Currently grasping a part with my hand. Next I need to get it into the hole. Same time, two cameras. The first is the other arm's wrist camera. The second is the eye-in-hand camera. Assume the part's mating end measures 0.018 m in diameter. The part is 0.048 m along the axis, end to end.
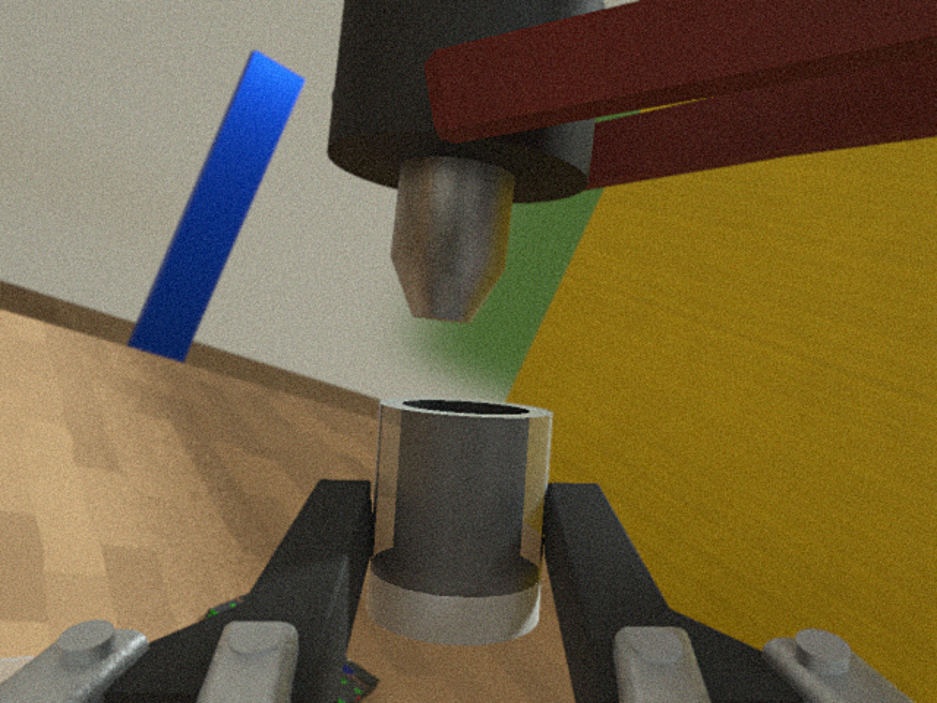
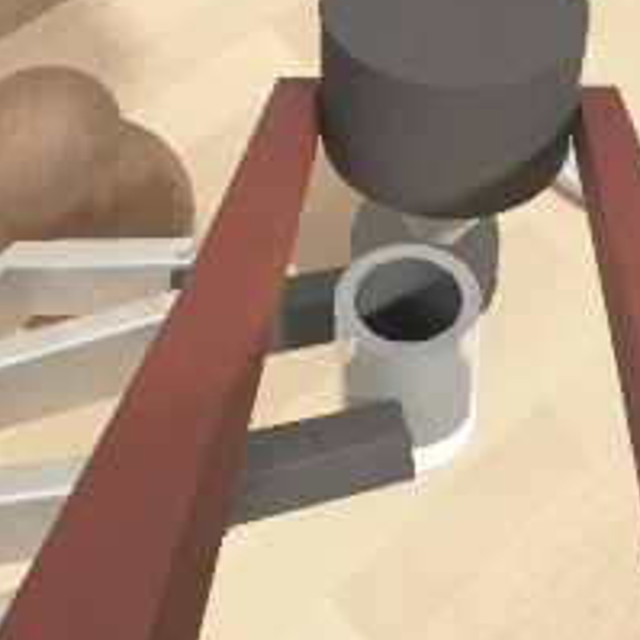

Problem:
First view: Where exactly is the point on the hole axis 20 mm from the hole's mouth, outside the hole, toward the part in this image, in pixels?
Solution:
x=474, y=272
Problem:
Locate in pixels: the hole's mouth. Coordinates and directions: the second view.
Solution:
x=408, y=298
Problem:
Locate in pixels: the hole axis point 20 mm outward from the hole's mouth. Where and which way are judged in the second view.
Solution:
x=409, y=215
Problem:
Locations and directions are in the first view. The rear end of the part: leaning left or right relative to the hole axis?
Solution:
right
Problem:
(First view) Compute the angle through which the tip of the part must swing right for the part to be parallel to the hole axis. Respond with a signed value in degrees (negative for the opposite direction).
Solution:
3
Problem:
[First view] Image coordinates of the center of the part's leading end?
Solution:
x=441, y=319
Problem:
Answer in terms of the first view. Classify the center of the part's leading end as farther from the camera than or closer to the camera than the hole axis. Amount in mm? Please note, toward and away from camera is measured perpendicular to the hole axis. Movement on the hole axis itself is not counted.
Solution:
farther, 5.4 mm
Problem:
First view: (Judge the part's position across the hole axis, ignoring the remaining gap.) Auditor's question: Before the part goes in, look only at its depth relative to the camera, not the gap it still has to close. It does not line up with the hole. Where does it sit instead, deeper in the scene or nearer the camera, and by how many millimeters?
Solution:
Deeper in the scene, 5.4 mm
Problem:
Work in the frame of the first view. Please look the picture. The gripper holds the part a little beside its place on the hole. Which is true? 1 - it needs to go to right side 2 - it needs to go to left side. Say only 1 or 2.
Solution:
1
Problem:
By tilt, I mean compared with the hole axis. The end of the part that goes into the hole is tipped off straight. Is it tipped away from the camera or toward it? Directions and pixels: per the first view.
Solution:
toward
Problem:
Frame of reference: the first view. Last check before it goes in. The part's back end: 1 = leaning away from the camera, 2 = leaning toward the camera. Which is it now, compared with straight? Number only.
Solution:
1
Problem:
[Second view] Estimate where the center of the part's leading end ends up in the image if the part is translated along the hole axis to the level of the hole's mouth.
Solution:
x=436, y=276
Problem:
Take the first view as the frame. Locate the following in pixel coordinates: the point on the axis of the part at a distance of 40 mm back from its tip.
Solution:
x=469, y=65
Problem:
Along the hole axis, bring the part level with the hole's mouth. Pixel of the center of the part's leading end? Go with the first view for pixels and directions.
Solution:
x=436, y=401
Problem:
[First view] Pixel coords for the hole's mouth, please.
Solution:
x=466, y=406
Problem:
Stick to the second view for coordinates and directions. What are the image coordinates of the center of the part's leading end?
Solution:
x=438, y=224
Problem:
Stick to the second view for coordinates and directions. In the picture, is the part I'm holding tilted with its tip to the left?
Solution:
Yes
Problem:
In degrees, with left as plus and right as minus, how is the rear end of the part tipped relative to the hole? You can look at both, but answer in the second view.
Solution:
-2°
